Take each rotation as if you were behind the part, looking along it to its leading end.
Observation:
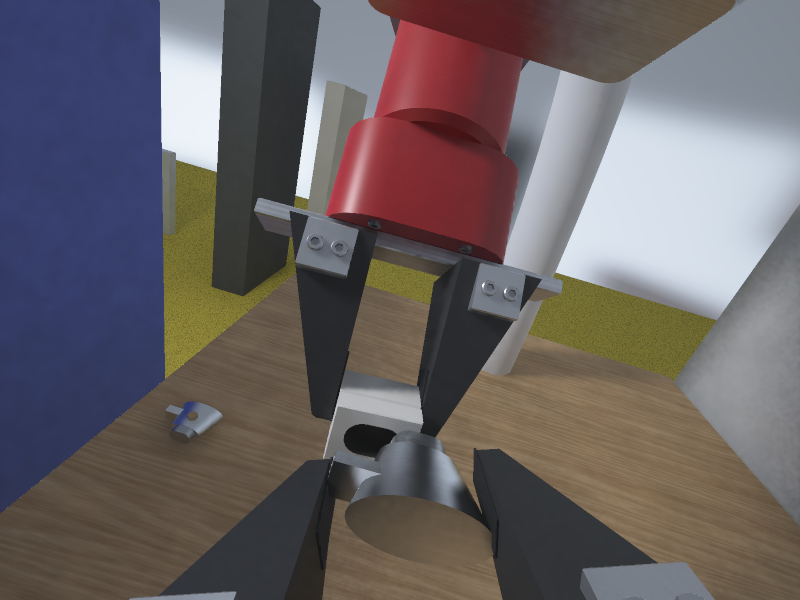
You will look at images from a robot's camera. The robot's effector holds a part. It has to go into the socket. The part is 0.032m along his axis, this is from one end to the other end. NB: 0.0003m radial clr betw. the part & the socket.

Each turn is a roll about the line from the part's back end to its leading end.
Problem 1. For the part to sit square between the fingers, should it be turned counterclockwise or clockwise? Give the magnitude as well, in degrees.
Counterclockwise, 20.8 deg
